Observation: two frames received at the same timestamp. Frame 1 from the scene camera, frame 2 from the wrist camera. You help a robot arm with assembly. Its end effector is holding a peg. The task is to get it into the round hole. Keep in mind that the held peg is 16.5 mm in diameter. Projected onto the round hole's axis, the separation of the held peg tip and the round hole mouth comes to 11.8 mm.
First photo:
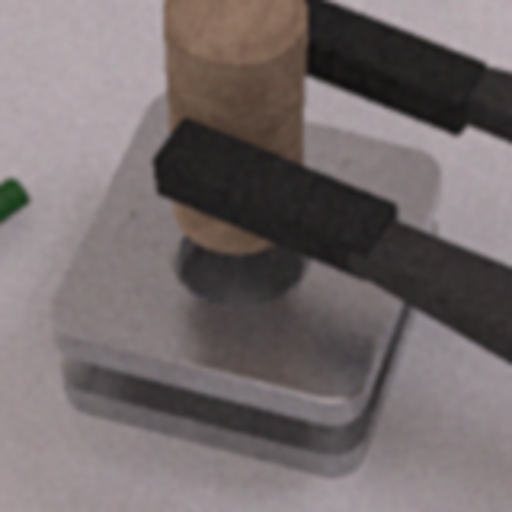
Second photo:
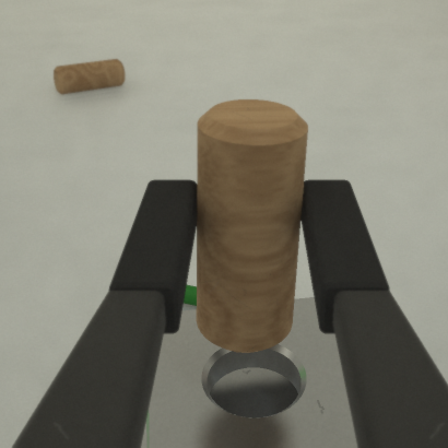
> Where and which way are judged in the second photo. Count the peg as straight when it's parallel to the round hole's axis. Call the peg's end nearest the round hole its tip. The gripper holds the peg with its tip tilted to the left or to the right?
The tip is tilted to the left.
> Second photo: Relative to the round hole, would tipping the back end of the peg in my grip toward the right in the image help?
No
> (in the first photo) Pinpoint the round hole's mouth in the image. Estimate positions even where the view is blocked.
(241, 251)
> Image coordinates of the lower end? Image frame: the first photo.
(237, 211)
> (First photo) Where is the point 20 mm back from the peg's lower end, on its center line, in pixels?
(236, 109)
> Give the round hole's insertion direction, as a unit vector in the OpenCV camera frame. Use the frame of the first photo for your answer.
[-0.11, 0.58, 0.81]
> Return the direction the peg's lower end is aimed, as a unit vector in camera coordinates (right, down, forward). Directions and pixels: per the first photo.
[-0.13, 0.60, 0.79]
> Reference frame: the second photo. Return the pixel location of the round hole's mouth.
(254, 375)
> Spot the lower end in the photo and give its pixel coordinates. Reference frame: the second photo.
(244, 325)
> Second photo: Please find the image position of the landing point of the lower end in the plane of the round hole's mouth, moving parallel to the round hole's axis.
(244, 379)
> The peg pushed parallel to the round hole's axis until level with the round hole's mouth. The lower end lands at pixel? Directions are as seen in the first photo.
(241, 263)
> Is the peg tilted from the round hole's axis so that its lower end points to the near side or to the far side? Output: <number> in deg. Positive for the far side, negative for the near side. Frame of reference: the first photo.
-1
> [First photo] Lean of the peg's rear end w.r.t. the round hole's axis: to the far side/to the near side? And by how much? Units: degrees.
1° to the far side
